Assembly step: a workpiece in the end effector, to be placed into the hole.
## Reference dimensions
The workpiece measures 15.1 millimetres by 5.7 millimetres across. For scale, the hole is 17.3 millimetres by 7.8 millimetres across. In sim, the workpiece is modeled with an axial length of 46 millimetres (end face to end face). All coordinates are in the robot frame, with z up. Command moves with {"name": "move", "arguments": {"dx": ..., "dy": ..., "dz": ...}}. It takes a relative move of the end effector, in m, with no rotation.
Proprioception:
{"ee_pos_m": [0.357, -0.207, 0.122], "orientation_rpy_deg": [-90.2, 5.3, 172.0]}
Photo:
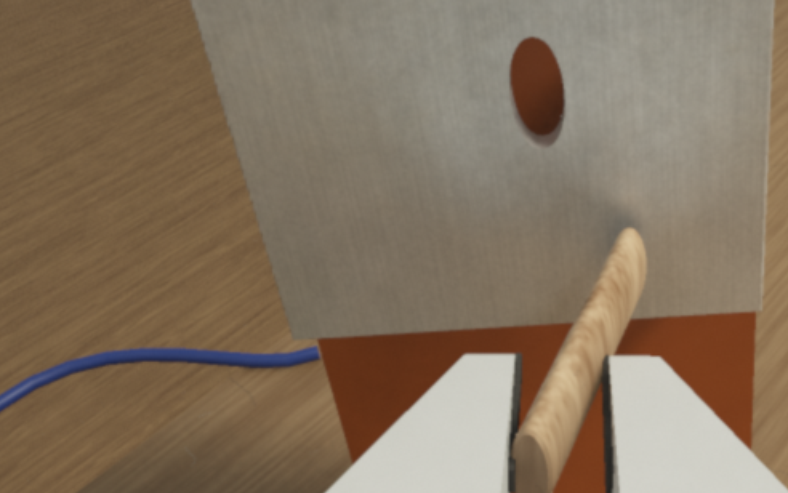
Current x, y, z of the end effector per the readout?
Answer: [0.357, -0.207, 0.122]
